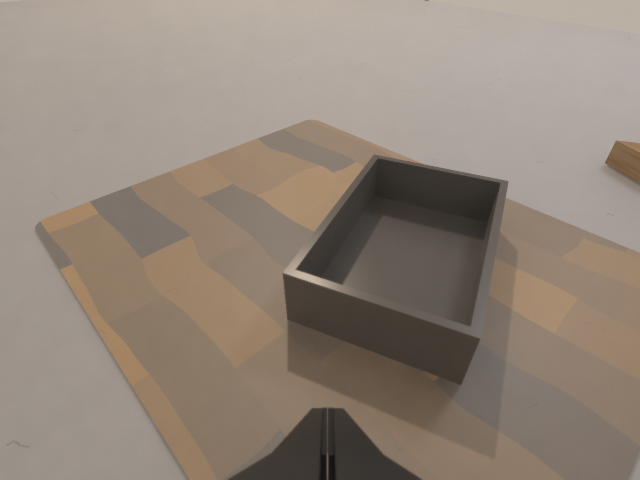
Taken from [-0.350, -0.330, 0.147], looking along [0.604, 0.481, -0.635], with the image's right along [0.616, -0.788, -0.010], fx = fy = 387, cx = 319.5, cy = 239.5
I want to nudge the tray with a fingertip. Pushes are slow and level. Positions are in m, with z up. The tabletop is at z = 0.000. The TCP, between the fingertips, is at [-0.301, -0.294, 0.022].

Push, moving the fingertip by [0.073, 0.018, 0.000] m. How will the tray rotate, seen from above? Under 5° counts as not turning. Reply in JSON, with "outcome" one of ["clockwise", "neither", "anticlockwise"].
{"outcome": "neither"}

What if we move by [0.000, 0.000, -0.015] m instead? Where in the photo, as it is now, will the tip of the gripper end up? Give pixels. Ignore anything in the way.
[327, 439]

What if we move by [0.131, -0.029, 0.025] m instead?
[553, 205]

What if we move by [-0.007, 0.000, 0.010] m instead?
[313, 421]
